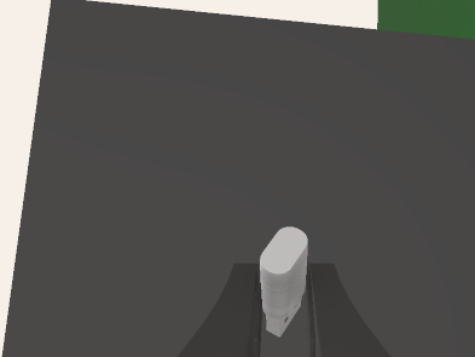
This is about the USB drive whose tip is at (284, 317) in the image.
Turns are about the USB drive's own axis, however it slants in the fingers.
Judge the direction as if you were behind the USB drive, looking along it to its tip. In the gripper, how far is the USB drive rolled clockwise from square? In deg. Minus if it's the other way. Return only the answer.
31
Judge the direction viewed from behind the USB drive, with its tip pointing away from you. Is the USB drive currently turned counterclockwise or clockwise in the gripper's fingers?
clockwise
